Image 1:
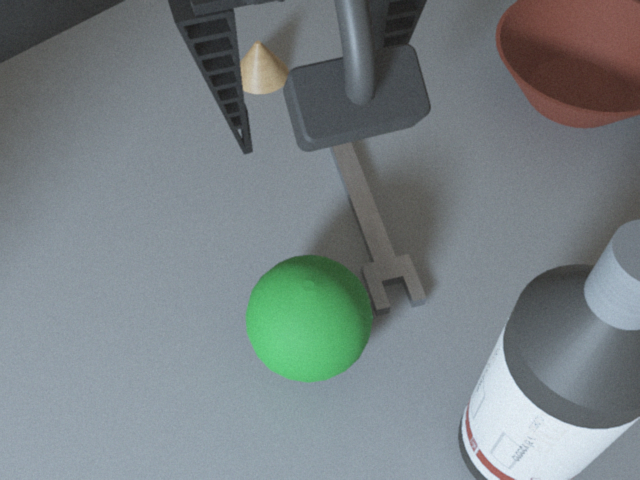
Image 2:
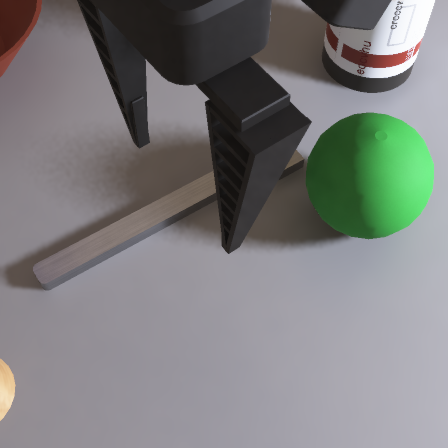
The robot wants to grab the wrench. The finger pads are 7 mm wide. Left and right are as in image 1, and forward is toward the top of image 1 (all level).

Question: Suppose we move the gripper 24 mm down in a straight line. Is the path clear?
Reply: Yes
